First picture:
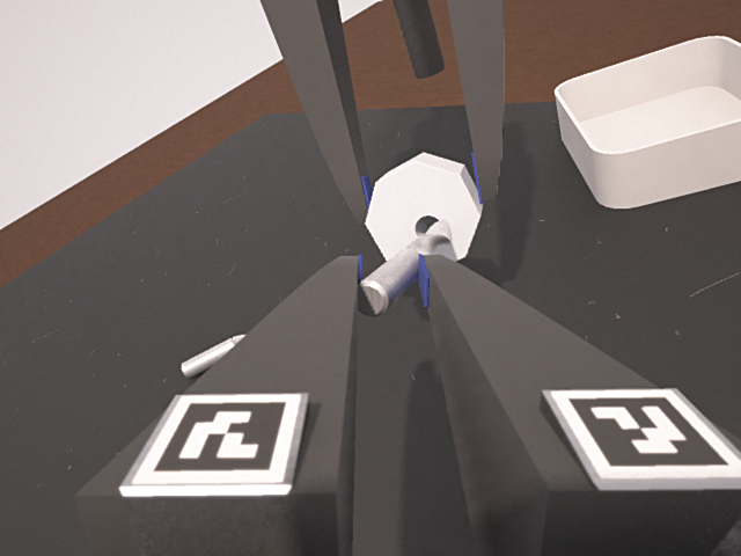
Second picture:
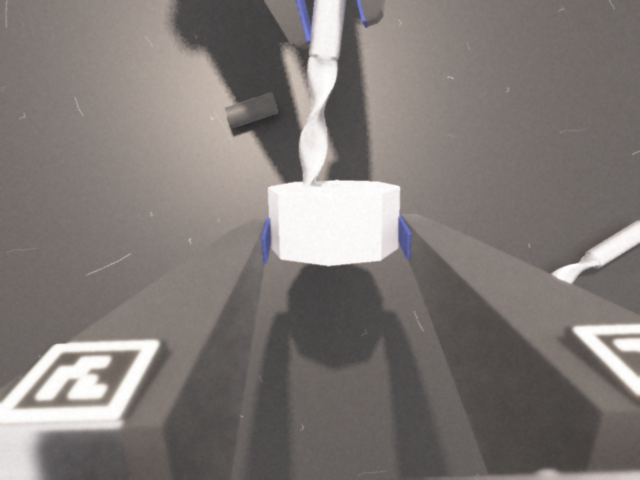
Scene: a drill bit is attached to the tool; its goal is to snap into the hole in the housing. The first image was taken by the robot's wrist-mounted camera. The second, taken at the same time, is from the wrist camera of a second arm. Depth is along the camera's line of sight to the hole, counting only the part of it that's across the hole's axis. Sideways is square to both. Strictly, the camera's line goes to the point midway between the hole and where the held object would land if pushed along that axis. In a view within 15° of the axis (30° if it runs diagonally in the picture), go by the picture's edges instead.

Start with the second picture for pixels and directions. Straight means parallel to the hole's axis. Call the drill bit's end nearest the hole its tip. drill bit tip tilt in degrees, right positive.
-8
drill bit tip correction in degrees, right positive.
8
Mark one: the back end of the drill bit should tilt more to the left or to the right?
left
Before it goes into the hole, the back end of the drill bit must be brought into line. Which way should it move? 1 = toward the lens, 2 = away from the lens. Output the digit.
2
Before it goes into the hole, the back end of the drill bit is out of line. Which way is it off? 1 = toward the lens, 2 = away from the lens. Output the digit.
1
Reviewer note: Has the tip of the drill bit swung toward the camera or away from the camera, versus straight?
The tip has swung 4° away from the camera.
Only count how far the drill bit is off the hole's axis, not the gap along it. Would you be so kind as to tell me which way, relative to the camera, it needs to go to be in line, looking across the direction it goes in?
Toward the camera
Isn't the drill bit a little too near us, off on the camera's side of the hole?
No
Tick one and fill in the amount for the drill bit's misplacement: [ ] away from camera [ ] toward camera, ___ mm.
Away from camera, 2 mm
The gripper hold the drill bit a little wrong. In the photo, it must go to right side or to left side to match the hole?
Right side
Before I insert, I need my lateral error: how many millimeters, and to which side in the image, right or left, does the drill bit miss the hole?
7 mm, left
